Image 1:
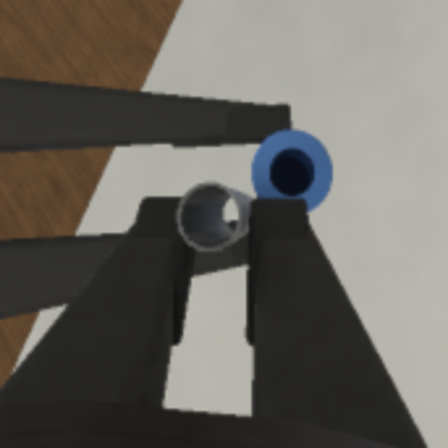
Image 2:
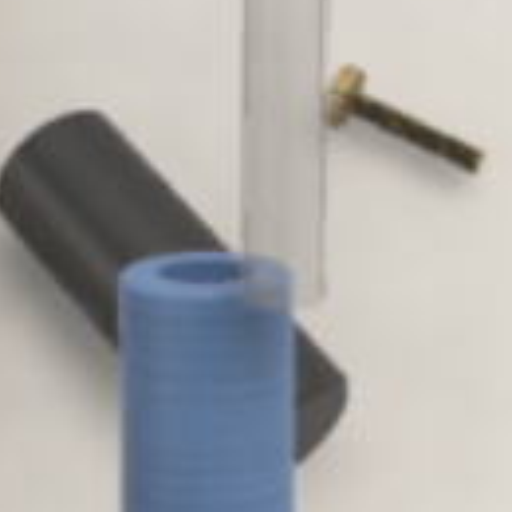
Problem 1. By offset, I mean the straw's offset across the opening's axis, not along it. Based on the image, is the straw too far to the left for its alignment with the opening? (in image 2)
No
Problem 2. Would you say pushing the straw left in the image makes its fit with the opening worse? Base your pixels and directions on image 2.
No
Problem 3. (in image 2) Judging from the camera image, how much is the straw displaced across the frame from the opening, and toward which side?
6.3 mm toward the right
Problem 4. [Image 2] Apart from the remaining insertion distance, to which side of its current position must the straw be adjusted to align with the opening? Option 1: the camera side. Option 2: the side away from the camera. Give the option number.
2
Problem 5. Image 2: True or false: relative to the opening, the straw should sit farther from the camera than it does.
True
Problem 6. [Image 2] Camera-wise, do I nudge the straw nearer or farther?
farther
